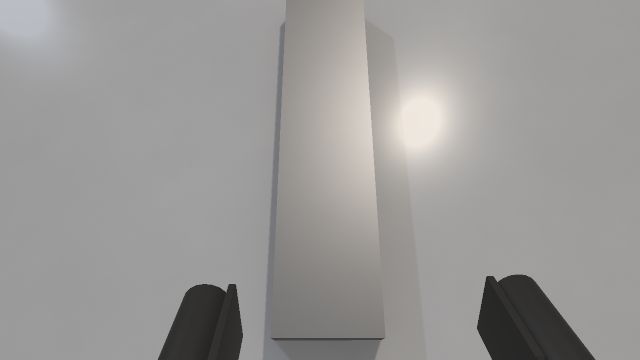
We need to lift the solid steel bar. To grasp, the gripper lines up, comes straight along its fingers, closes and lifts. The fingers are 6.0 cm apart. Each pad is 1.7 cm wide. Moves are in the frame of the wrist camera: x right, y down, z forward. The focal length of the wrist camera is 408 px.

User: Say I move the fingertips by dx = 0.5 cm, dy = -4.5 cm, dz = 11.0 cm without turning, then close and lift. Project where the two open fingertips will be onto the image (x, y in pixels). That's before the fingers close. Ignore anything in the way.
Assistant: (290, 155) and (406, 152)

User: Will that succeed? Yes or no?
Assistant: No
